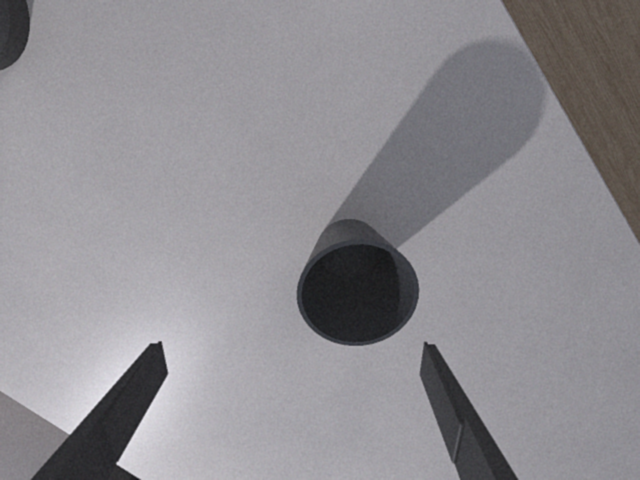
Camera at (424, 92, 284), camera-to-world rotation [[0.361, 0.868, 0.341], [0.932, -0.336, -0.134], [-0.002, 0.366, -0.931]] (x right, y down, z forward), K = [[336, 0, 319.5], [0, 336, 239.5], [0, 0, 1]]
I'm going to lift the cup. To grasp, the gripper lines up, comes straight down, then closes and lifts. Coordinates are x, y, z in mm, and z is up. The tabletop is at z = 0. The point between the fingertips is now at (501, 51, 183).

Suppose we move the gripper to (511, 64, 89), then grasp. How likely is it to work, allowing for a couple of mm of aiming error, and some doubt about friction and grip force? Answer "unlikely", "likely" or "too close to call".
unlikely
